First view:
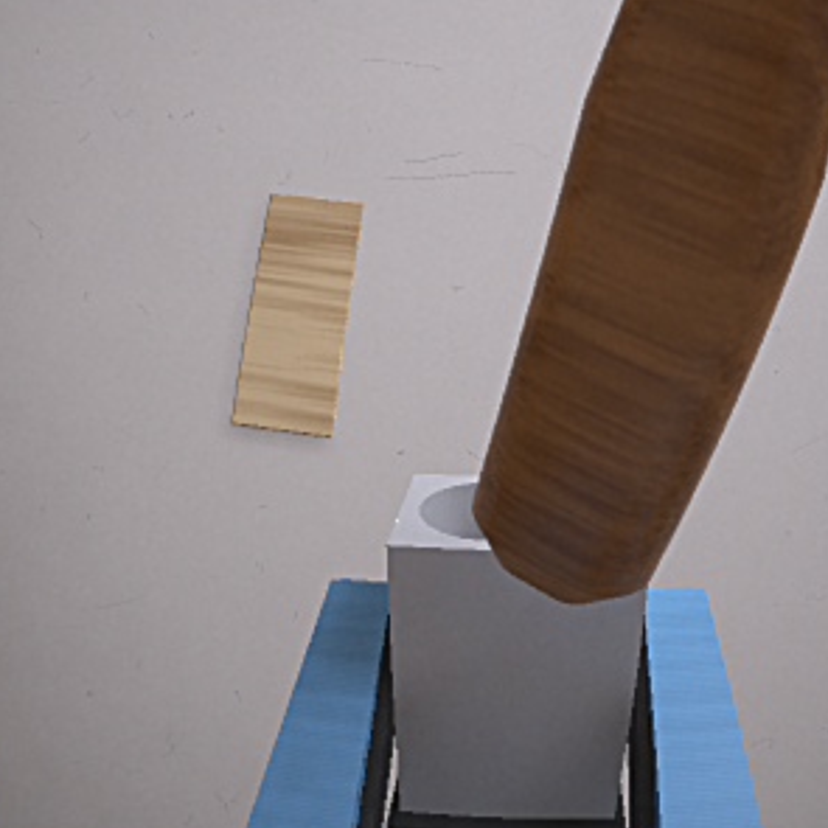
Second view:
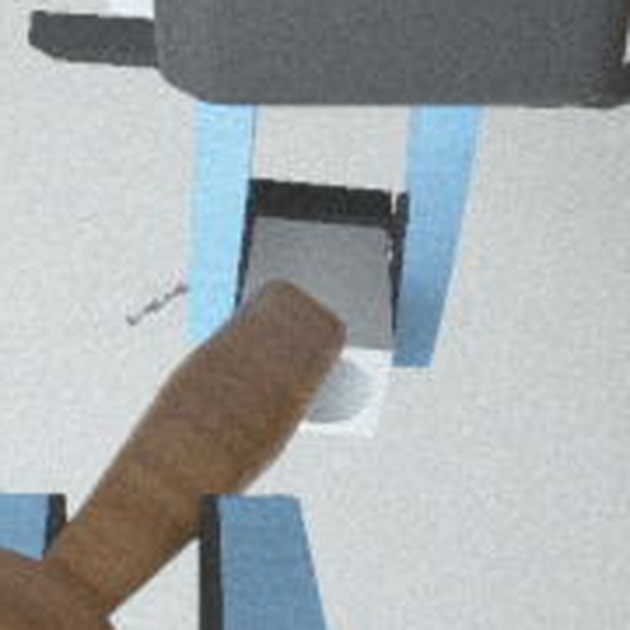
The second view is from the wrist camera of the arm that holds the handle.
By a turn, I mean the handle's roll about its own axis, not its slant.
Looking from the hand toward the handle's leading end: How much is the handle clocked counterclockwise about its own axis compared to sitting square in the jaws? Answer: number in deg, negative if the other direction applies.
-32
